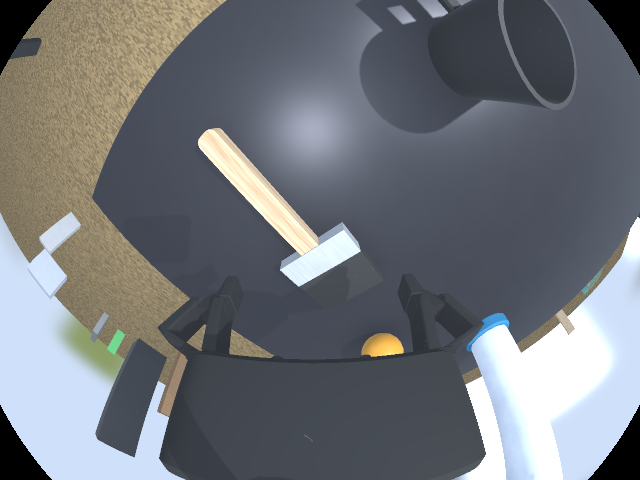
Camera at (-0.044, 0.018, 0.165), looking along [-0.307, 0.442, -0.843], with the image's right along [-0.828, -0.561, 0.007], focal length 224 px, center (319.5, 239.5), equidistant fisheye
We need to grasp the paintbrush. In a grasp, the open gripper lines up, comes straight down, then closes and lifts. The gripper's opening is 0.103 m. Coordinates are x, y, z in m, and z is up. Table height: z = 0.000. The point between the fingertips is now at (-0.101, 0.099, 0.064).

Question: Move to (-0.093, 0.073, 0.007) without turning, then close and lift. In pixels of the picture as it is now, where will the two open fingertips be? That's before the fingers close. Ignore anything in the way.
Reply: (264, 211) and (393, 210)

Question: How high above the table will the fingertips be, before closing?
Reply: 0.007 m

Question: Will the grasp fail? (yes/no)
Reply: yes
